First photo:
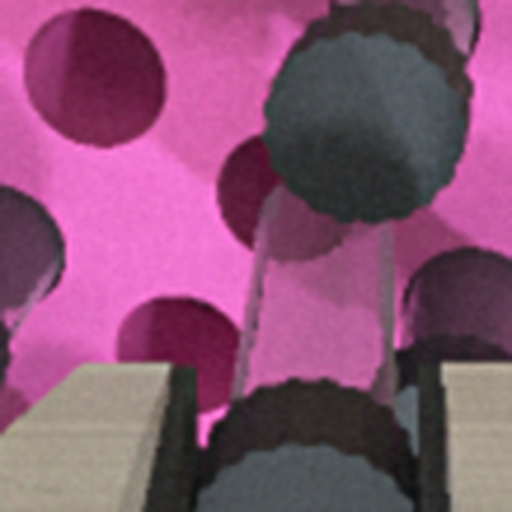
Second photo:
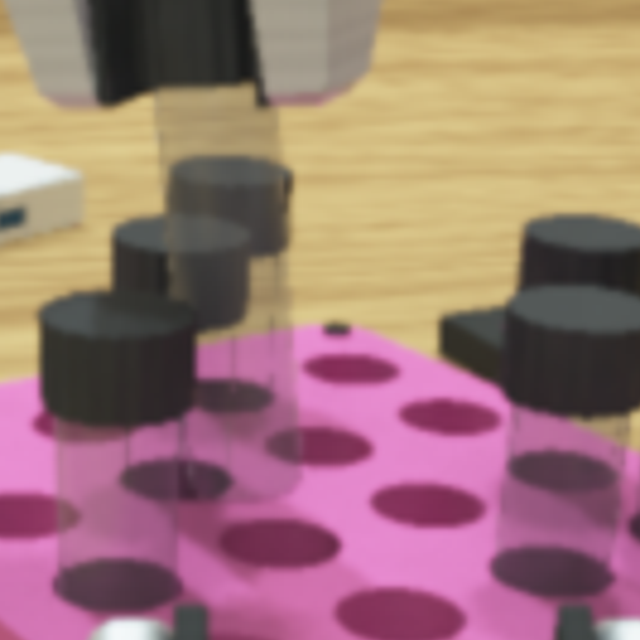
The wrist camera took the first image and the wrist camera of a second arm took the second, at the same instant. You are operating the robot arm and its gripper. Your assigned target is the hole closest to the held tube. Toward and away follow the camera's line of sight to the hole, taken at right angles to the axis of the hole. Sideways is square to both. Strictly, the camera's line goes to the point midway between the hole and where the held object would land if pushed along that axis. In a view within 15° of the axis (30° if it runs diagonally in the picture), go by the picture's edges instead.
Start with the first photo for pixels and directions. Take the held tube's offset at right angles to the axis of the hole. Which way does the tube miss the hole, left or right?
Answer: right

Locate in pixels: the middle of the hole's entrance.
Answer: (287, 197)

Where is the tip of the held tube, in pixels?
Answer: (325, 227)

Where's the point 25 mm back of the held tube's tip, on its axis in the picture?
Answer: (318, 340)

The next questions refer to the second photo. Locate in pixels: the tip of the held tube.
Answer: (246, 487)

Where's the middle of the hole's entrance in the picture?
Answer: (280, 542)

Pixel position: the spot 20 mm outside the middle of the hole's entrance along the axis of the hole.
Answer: (287, 384)

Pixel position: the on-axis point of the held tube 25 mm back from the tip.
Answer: (230, 280)

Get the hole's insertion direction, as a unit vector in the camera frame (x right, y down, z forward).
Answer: [-0.04, 0.87, 0.49]

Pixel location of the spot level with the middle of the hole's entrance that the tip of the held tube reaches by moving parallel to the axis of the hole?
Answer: (245, 533)

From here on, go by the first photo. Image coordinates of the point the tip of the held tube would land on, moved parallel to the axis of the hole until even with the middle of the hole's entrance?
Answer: (334, 204)

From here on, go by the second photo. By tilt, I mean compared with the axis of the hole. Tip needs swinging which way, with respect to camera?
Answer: Away from the camera.

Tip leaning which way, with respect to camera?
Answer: Toward the camera.

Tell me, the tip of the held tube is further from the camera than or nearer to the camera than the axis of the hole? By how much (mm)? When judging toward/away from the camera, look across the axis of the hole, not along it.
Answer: further, 2.4 mm
